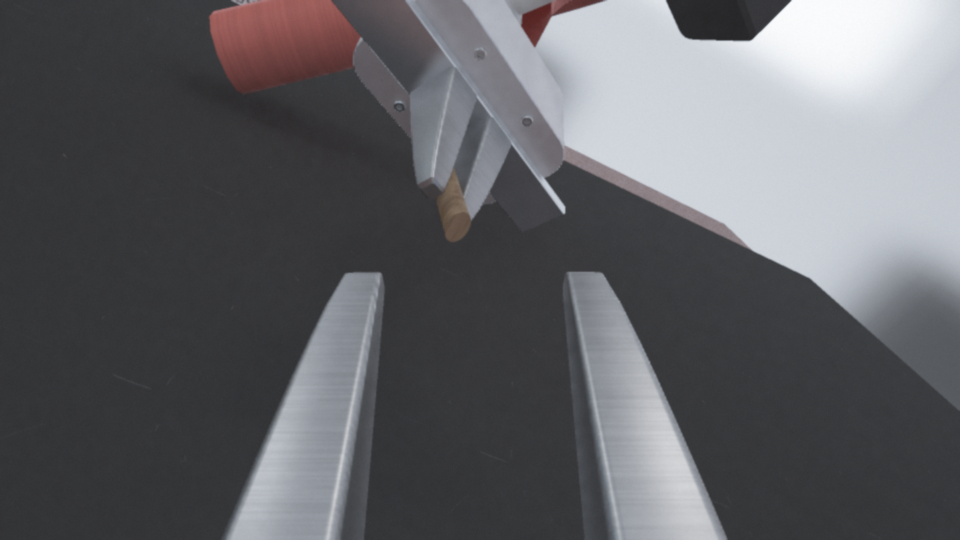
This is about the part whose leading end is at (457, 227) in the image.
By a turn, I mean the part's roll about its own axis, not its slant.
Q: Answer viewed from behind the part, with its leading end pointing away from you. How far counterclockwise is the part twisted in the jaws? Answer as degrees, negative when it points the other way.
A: -25
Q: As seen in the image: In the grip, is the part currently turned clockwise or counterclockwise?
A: Counterclockwise
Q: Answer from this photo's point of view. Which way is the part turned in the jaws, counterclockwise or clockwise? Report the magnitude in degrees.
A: Counterclockwise, 25 degrees
